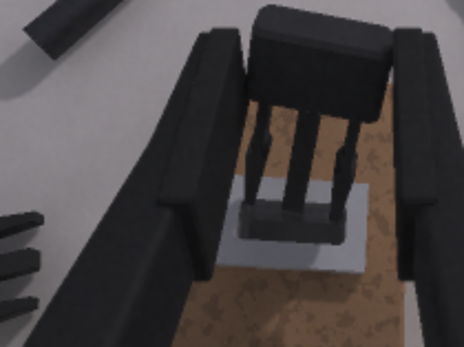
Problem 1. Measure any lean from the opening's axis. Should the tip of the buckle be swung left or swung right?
It should be swung right.

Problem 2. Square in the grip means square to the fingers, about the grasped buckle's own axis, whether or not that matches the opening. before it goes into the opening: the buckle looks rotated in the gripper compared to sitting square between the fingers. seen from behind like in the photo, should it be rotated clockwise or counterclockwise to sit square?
counterclockwise

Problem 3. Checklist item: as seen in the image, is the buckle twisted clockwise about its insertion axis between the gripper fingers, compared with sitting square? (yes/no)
Yes

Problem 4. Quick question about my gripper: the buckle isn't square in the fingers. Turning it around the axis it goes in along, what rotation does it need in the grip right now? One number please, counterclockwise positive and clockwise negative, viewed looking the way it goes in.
4°

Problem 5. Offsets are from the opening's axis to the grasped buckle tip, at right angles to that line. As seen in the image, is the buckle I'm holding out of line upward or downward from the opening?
upward

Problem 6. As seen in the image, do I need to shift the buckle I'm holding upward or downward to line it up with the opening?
downward

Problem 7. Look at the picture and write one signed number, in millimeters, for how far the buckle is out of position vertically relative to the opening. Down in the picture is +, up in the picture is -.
-3.5 mm

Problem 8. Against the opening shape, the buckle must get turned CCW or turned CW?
CCW

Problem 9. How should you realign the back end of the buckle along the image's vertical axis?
Tilt it down

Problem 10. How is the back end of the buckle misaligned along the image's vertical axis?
Tilted up

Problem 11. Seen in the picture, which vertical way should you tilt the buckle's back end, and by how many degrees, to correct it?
Down, 30°
